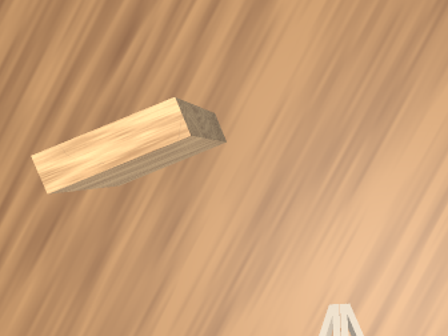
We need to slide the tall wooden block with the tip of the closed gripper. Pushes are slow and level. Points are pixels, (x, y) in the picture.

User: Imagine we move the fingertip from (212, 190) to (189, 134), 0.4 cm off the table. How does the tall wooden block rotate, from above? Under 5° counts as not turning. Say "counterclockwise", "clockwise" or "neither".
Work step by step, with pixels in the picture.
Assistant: In the picture, it goes mostly up.
The center of mass is at (142, 148). Projected to the push's height, it's at (164, 149).
The push's line passes right of the center of mass.
Pushing up, right of the center of mass, turns it counterclockwise.
Answer: counterclockwise
